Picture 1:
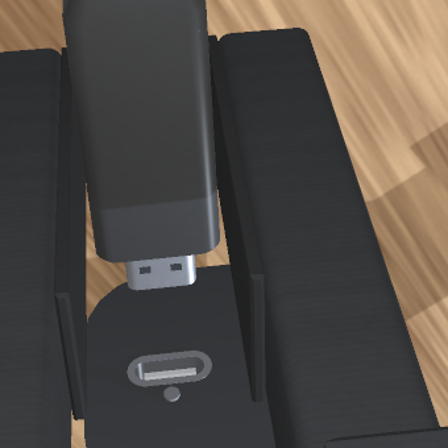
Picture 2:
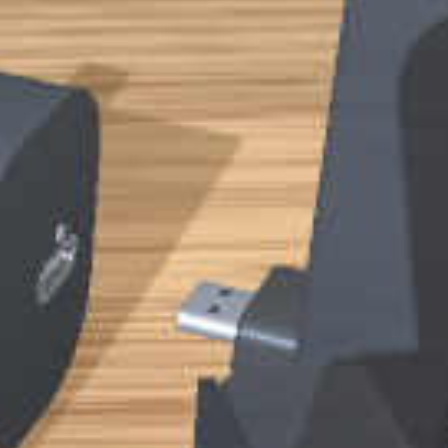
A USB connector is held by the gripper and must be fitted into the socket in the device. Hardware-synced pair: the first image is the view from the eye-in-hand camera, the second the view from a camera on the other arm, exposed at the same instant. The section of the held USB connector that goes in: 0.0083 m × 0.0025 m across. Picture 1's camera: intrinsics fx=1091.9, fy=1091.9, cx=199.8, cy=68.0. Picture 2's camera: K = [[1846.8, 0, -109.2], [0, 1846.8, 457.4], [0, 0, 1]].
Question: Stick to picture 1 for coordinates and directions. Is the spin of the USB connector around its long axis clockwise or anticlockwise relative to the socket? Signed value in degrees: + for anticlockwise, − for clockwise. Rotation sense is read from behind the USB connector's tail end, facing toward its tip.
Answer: 0.0
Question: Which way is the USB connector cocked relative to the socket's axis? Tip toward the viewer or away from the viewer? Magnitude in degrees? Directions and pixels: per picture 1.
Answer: 0.1 deg toward
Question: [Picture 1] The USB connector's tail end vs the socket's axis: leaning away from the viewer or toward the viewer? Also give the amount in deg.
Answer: 0.1 deg away
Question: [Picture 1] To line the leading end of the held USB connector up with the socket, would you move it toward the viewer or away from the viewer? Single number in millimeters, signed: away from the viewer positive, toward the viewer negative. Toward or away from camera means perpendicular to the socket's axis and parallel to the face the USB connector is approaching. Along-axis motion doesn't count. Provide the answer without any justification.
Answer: -0.2
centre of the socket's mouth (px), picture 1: (169, 368)
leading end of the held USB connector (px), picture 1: (162, 281)
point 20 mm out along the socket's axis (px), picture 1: (157, 251)
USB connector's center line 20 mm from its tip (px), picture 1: (148, 149)
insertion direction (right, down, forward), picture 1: [0.06, 0.84, 0.54]
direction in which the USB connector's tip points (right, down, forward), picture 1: [0.06, 0.84, 0.54]
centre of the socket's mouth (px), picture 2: (57, 268)
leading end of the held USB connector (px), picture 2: (188, 303)
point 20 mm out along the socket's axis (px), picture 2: (236, 313)
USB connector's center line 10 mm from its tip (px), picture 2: (281, 327)
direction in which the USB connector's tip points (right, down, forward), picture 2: [-0.89, -0.27, 0.36]
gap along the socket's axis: 14.8 mm
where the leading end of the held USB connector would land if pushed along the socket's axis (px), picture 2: (56, 271)
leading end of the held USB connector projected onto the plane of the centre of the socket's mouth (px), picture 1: (170, 366)
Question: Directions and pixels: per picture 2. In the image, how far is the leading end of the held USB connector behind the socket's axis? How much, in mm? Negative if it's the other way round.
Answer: 0.0
